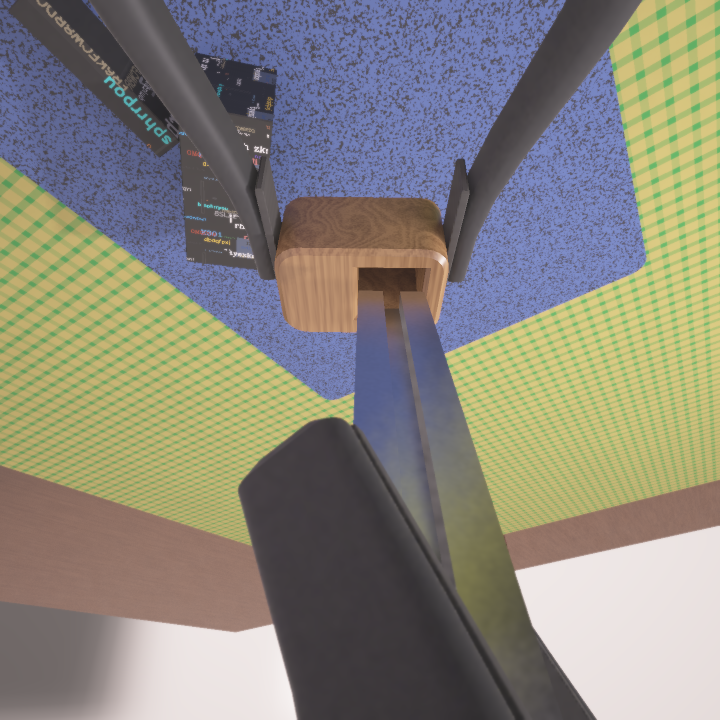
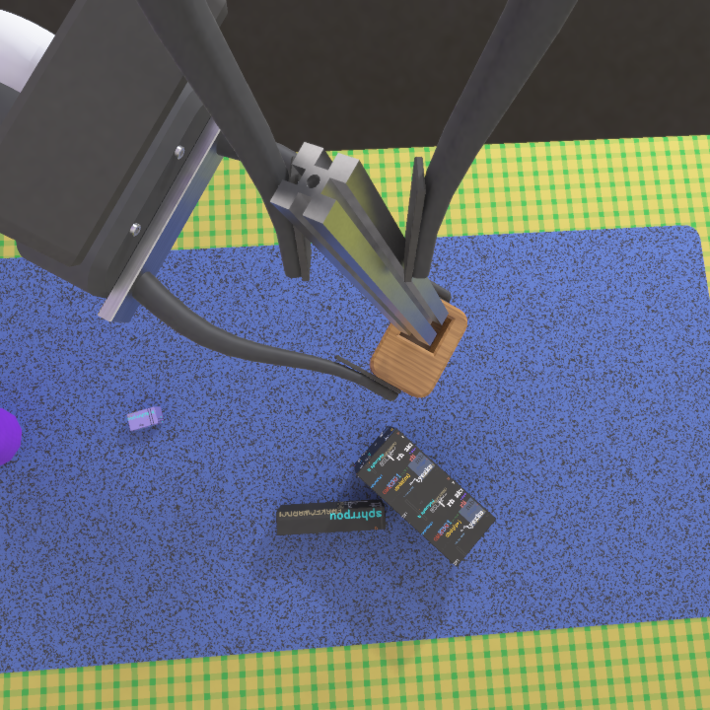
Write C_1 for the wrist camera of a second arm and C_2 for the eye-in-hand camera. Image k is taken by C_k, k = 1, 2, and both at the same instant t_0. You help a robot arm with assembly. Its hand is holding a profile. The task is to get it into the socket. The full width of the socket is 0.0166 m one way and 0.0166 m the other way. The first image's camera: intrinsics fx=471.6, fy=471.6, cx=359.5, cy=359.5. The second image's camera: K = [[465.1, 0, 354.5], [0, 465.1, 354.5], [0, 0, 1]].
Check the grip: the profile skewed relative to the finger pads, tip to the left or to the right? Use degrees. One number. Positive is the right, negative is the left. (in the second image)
21
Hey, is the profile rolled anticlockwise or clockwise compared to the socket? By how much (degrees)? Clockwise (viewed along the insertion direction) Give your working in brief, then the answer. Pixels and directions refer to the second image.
Across its tip, its midline runs from (413, 338) to (432, 305)
Matched to the socket, that would run from (414, 338) to (432, 305)
So it's rolled about 1° clockwise
=> Clockwise, 1°
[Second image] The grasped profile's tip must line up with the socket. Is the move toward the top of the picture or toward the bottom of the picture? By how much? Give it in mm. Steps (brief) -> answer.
Tip at (423, 321), socket at (425, 327)
Gap along the axis ≈ 11.6 mm
Pushed straight in, it lands at (419, 324)
Its miss has a component of 2.6 px toward the top of the picture
Scale that way ≈ 2.34 px/mm
Offset = 2.6 / 2.34 = 1.1 mm
=> Down, 1.1 mm
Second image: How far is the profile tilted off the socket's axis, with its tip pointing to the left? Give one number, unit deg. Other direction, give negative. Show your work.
Tip at (423, 321)
50 mm back along its center line: (385, 273)
If it were straight, that would be at (447, 304)
The difference has a component of 60.2 px to the left
At about 3.34 px/mm, that's 60.2 / 3.34 = 18.0 mm
Its rear end leans asin(18.0 / 50) = 21° that way, so its tip points to the right
=> -21
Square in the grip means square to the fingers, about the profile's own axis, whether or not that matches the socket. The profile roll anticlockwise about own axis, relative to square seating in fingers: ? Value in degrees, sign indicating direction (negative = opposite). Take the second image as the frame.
-31
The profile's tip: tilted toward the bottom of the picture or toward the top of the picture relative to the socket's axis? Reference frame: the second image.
Down
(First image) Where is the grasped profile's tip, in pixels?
(389, 321)
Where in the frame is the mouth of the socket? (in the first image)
(389, 295)
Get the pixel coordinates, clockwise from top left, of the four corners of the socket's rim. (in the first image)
(357, 270), (426, 271), (419, 318), (357, 317)
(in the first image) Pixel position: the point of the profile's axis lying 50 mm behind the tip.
(406, 462)
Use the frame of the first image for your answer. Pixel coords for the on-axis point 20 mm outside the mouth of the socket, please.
(391, 357)
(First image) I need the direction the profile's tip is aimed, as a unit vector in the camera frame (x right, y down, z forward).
[0.01, -0.47, 0.88]
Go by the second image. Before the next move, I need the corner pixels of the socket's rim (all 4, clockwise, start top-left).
(418, 300), (452, 319), (433, 353), (399, 334)
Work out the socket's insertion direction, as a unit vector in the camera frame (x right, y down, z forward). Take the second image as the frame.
[0.00, 0.03, 1.00]
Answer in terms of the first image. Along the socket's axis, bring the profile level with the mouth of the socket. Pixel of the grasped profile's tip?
(388, 287)
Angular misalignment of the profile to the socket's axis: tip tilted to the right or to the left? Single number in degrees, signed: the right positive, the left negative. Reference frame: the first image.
-2
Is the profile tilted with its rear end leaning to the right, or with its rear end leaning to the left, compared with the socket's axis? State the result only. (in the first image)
Right
